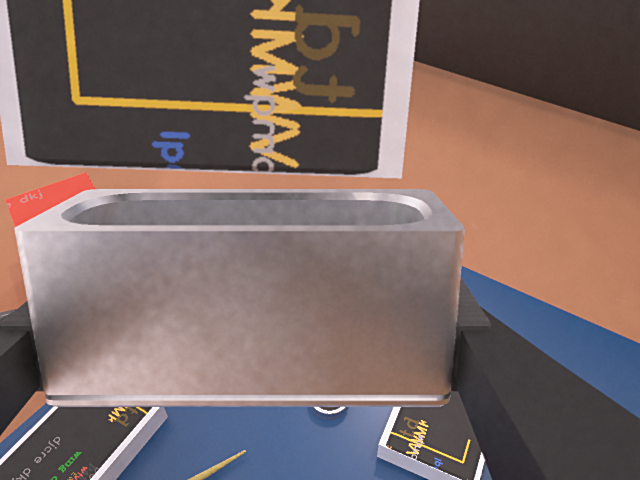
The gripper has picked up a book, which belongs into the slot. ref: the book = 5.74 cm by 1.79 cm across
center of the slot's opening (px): [250, 207]
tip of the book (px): [212, 161]
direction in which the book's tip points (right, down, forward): [-0.05, 0.95, 0.32]
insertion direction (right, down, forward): [0.00, 0.95, 0.31]
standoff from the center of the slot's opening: 8.7 mm
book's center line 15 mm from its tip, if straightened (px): [206, 62]
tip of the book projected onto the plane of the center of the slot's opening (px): [216, 214]

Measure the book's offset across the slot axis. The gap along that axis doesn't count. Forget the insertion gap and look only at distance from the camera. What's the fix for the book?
Move it away from the camera.

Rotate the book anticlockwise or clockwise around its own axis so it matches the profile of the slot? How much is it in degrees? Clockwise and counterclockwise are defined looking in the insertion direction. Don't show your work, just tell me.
4 deg clockwise

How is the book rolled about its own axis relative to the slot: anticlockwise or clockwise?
anticlockwise

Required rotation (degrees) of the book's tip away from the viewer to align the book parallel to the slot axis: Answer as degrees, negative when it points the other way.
-1
